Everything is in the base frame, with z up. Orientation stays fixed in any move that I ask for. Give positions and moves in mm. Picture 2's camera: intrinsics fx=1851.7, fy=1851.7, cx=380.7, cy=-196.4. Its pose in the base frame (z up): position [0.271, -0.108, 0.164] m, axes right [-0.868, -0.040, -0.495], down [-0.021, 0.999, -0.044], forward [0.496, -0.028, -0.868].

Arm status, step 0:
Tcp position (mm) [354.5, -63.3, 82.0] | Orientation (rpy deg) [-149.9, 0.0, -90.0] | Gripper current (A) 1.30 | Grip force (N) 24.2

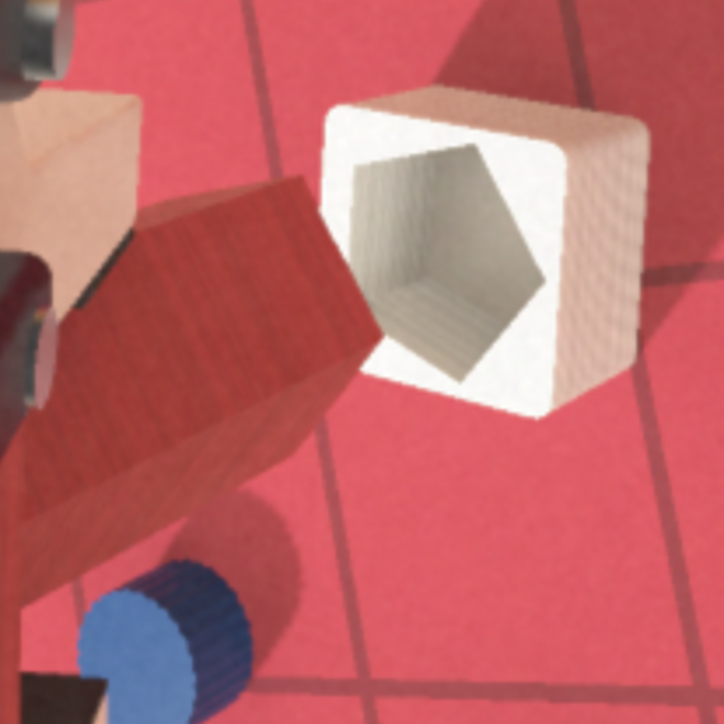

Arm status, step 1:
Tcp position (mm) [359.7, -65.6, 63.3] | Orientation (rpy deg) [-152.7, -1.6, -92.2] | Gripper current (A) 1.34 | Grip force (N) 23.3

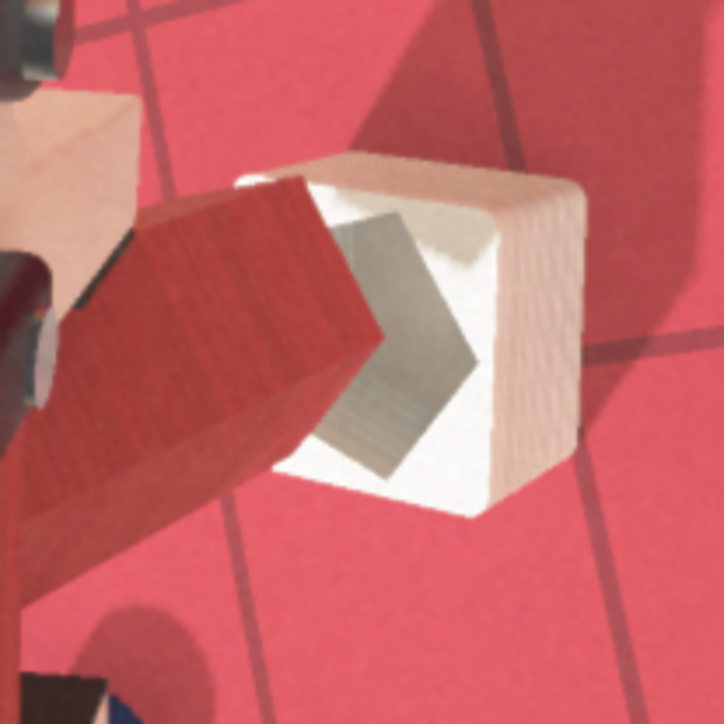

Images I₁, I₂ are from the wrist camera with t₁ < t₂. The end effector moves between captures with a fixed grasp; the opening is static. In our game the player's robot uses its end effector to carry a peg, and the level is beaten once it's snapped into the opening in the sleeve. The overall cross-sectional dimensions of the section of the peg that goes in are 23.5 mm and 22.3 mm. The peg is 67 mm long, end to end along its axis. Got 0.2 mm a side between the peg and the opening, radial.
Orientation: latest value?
[-152.7, -1.6, -92.2]
